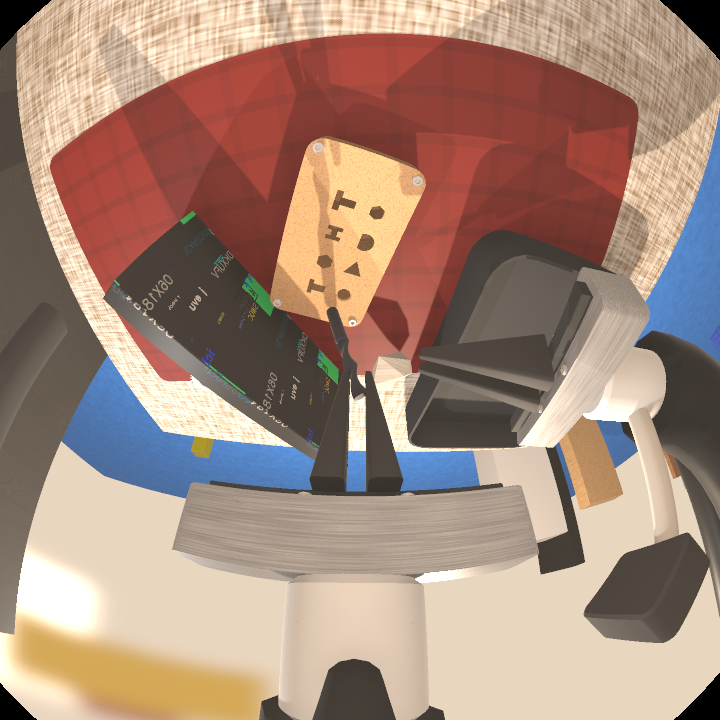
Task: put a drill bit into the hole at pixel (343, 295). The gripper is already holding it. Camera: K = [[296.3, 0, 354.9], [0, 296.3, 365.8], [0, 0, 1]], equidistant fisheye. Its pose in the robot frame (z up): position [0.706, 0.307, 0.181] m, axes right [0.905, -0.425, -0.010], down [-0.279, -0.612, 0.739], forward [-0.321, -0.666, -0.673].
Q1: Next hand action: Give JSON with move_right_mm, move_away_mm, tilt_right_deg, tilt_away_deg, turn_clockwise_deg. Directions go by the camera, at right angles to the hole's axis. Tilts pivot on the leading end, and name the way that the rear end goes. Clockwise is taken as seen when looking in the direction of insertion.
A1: {"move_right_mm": 6.4, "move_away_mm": -11.8, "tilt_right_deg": -15, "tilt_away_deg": 4, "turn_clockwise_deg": 0}
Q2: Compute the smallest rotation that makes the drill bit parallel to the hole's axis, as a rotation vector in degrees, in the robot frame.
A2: [-5, -14, 0]
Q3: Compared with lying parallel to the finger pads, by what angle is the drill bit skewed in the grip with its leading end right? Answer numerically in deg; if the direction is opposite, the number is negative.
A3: -15
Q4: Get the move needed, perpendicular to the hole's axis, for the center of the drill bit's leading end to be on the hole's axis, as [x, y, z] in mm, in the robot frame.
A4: [11.7, 6.7, 0.0]
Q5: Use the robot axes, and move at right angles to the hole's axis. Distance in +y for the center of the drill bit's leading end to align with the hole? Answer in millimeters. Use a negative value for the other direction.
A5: 7
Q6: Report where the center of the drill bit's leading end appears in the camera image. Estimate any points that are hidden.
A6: [331, 311]
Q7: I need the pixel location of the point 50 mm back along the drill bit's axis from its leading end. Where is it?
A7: [350, 364]
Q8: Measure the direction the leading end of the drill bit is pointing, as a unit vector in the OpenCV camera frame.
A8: [-0.25, -0.70, 0.67]
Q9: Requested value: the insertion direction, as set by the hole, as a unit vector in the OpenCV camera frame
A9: [0.01, -0.74, 0.67]
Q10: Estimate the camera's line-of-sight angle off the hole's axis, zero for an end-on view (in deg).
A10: 34°
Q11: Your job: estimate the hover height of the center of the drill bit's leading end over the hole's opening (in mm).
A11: 2 mm
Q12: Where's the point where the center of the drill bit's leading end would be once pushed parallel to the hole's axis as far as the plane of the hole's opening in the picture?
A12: [332, 309]
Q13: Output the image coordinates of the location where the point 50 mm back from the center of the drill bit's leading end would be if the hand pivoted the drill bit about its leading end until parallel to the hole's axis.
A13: [325, 369]
